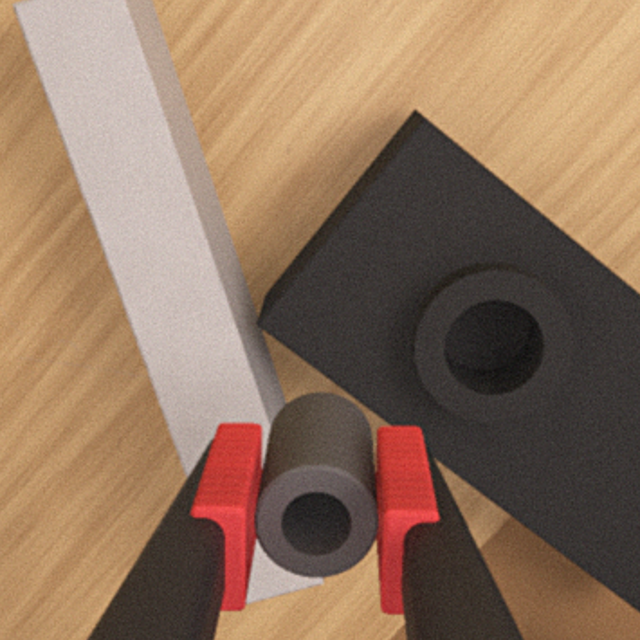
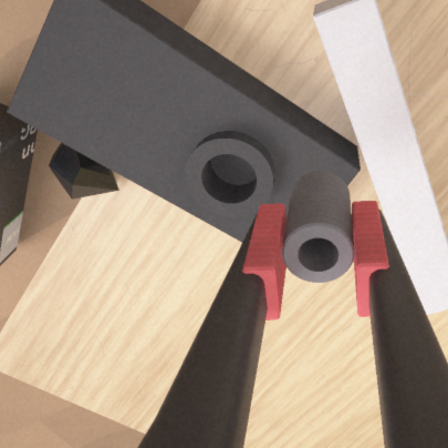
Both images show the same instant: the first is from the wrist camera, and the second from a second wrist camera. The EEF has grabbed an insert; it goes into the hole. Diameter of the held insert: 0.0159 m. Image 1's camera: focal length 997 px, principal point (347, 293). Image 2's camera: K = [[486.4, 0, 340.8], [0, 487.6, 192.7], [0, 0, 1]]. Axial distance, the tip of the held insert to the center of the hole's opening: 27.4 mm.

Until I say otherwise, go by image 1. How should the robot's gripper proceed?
Shift the insert 31 mm to the right. Then push it straight in.
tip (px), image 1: (320, 441)
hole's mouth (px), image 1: (494, 348)
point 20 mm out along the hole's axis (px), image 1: (512, 387)
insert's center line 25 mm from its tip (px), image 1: (316, 518)
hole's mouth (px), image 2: (229, 179)
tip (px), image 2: (320, 198)
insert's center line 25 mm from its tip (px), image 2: (318, 251)
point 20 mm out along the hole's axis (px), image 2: (216, 210)
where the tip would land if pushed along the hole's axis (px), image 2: (321, 157)
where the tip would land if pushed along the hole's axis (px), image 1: (323, 380)
